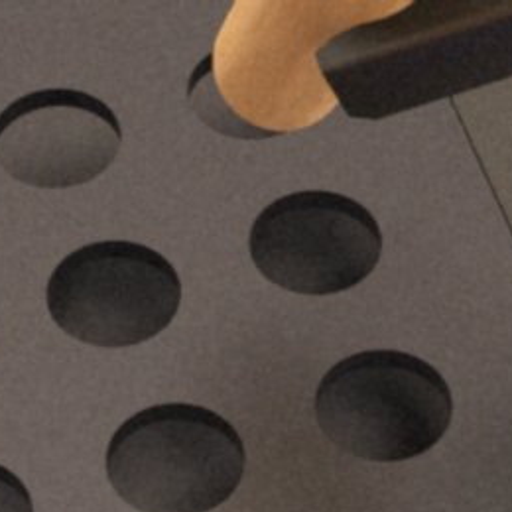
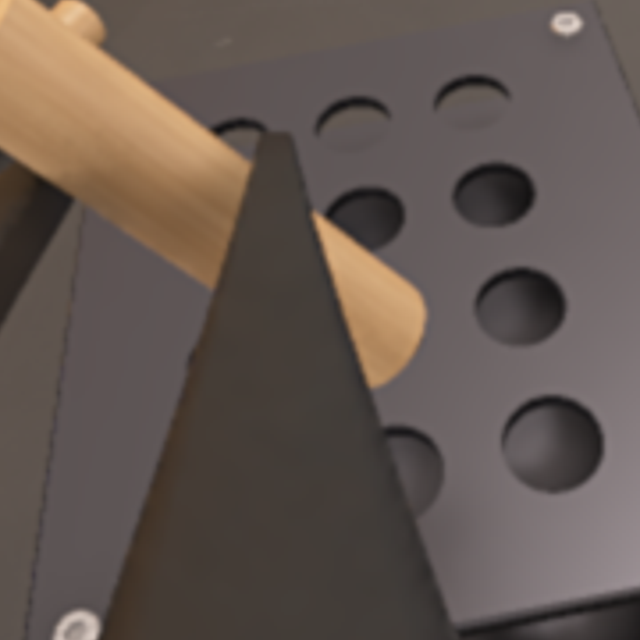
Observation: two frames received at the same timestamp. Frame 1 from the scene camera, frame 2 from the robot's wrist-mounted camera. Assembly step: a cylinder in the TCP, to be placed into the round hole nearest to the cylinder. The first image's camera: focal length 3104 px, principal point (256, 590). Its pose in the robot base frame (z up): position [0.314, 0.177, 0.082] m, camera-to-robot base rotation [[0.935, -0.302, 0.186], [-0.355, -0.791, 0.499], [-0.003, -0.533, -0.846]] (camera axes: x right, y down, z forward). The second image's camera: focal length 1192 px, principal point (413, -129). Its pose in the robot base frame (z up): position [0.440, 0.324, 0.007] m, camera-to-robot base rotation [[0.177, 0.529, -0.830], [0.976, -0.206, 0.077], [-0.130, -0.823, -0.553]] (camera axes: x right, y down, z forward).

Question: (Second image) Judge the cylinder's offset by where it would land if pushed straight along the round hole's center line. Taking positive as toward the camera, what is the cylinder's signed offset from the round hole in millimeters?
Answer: -2.0 mm

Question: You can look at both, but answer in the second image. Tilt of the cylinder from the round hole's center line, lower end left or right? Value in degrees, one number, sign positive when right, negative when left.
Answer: +30

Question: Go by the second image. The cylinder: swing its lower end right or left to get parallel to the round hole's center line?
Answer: left

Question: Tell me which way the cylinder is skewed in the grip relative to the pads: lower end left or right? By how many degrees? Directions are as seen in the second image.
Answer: right, 36°

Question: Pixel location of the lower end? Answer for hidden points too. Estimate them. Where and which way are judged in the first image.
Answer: (281, 62)

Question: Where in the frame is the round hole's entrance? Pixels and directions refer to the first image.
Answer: (315, 242)

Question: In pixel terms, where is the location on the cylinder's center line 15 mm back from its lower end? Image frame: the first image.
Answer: (310, 17)

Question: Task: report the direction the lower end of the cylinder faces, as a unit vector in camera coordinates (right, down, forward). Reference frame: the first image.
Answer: [-0.12, 0.04, 0.99]

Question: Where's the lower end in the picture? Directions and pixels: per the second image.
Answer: (382, 333)

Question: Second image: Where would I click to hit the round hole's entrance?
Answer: (393, 473)

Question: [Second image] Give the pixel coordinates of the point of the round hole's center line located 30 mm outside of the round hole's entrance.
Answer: (345, 287)

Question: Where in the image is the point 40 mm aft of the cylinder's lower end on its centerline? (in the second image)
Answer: (60, 103)

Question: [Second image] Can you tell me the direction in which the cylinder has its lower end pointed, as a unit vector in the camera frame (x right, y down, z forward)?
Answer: [0.62, 0.63, 0.47]

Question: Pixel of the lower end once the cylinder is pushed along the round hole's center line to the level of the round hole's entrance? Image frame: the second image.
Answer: (409, 449)

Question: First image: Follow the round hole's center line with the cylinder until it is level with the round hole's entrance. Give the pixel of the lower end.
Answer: (280, 230)

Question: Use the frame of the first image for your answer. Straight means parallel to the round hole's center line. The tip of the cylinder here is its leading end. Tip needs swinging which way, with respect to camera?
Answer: Toward the camera.
